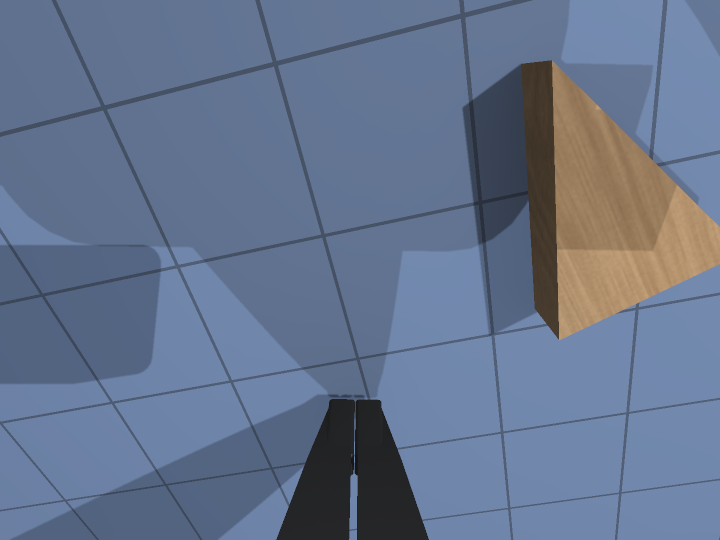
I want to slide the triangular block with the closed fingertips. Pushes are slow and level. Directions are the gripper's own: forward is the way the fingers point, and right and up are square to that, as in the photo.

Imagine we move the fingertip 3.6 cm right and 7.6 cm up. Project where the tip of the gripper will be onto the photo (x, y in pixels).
(563, 90)

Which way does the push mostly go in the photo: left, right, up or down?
up

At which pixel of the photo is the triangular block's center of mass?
(601, 221)

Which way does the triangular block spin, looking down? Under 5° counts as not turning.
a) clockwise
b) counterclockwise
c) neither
a
